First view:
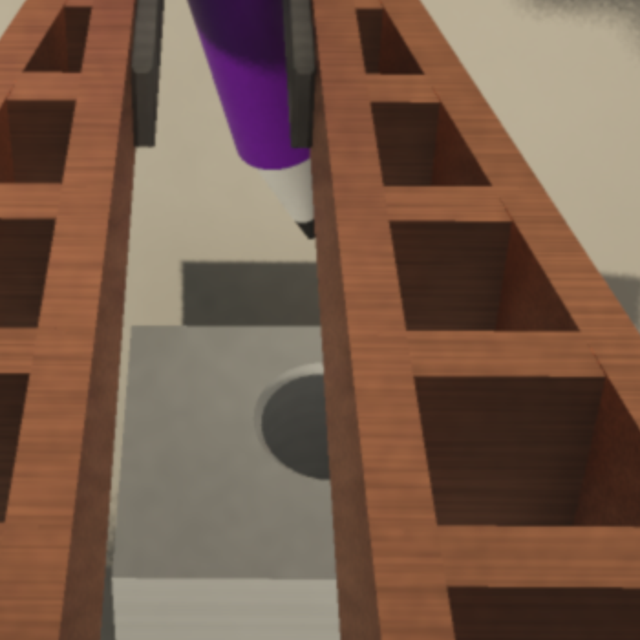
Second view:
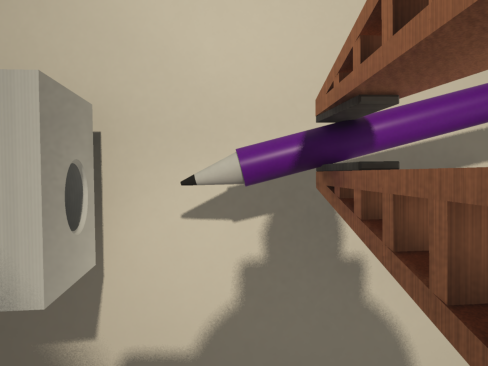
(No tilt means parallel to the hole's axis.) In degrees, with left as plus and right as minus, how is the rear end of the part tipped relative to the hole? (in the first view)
+14°

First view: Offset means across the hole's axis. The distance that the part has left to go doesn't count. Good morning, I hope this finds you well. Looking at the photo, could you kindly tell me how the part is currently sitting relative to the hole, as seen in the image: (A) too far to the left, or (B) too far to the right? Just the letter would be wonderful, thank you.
A

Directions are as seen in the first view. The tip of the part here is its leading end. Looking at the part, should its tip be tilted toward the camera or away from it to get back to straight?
toward

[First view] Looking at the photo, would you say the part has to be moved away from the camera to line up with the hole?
No

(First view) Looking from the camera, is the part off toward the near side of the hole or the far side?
Far side
